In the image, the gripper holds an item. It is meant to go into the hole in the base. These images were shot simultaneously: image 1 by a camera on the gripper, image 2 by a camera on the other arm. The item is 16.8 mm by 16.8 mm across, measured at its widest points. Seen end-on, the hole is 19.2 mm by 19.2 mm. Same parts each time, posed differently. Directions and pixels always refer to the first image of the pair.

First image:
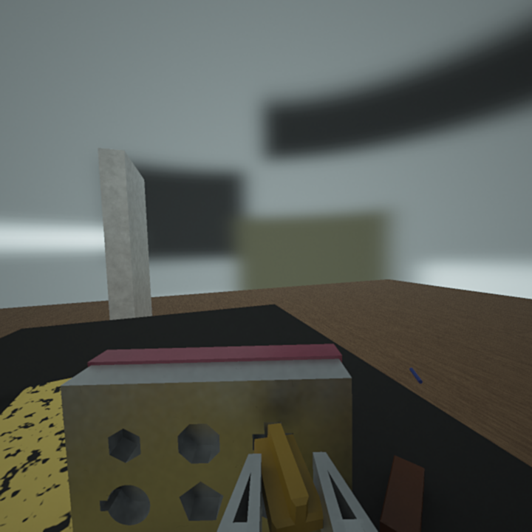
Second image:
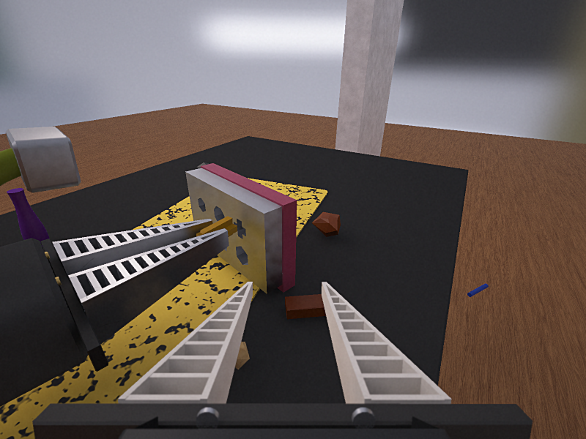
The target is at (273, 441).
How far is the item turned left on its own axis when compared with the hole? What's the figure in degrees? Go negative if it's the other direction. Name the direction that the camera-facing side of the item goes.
-3.6
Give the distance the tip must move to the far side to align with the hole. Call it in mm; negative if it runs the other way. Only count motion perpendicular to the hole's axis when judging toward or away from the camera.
8
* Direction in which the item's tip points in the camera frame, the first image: [-0.21, -0.06, 0.98]

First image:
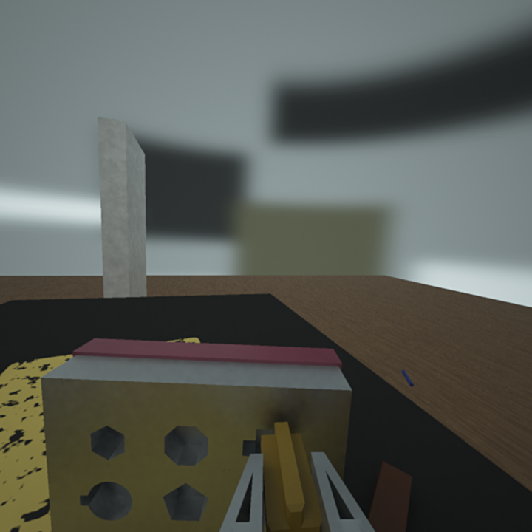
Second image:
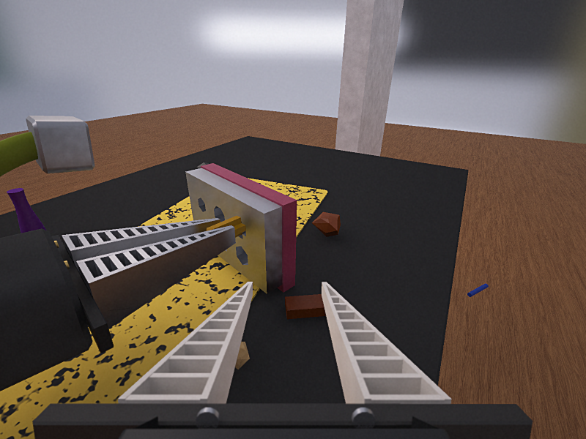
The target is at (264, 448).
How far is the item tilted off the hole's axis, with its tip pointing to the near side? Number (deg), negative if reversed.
0.3
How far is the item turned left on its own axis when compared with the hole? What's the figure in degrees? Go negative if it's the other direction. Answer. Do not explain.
2.1
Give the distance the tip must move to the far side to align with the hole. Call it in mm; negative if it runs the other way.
8
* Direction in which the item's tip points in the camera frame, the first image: [-0.07, -0.12, 0.99]

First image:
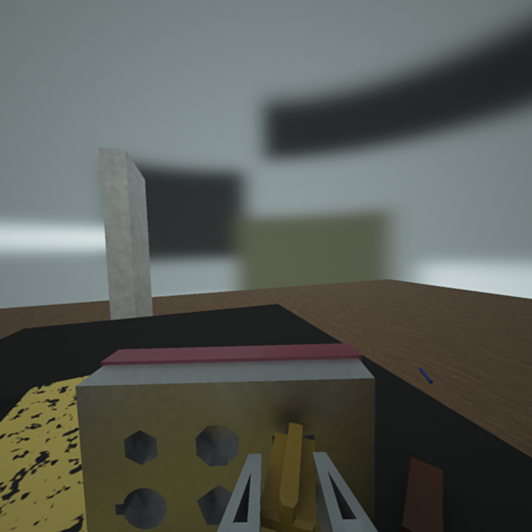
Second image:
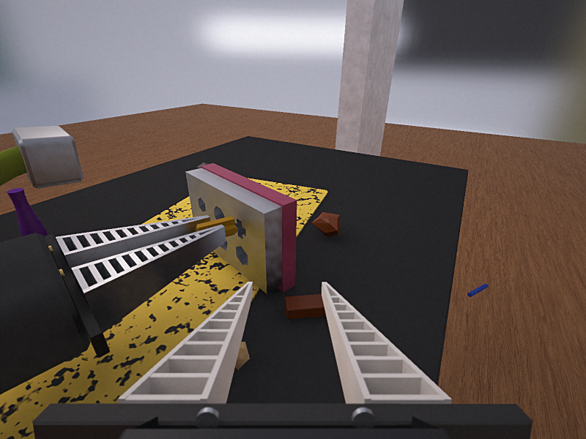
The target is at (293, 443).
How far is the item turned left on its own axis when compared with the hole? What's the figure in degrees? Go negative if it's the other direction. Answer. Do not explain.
-5.5
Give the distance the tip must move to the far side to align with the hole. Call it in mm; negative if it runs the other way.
6
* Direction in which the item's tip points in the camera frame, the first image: [0.20, -0.07, 0.98]

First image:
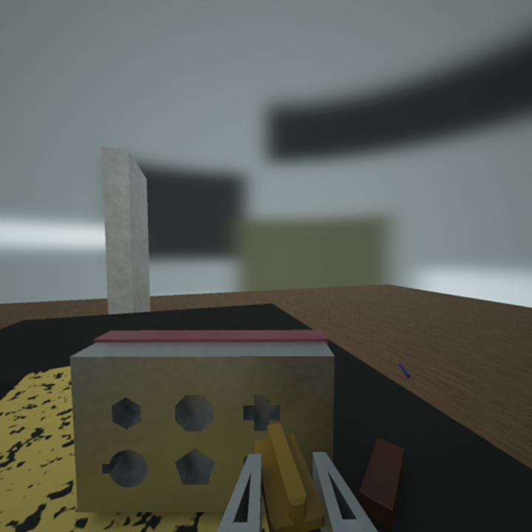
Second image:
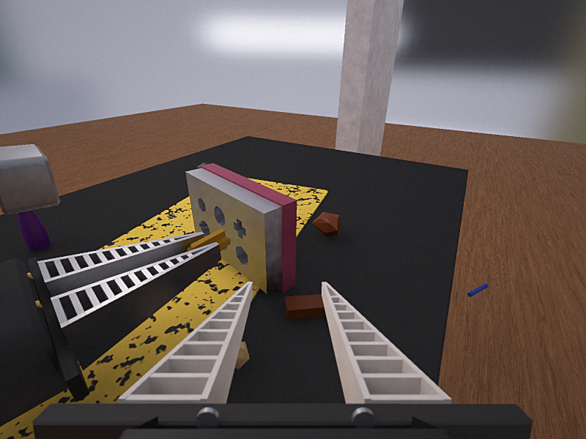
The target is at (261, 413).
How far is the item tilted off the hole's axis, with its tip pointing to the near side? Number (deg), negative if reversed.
-0.3
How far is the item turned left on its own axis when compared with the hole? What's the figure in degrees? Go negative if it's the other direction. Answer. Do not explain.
1.4
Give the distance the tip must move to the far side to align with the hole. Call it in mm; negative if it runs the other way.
1
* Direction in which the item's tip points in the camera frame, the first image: [-0.19, -0.05, 0.98]

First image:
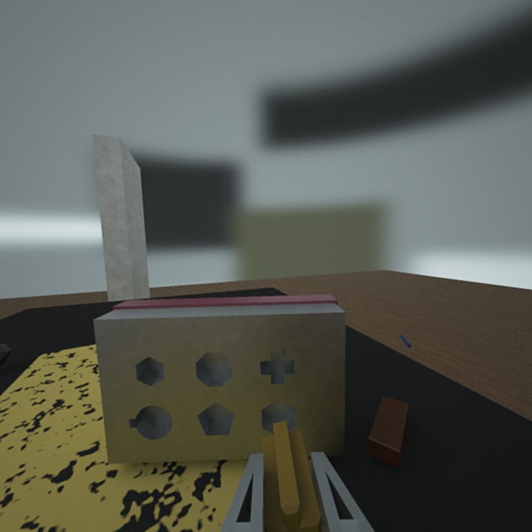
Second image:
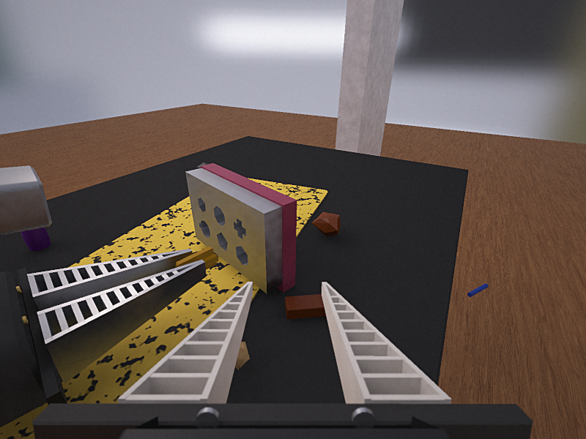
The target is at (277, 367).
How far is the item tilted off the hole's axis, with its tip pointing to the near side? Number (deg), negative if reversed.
2.6
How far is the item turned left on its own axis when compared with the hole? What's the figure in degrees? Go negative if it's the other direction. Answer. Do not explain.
6.6
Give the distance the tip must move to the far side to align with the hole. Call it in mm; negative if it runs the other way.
-16
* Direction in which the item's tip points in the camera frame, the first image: [-0.05, -0.14, 0.99]
